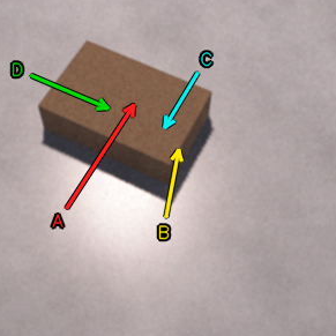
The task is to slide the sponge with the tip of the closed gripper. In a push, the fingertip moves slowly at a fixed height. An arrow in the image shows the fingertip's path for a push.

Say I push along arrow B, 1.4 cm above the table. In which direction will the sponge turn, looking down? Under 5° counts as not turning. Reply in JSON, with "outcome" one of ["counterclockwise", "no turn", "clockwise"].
{"outcome": "counterclockwise"}
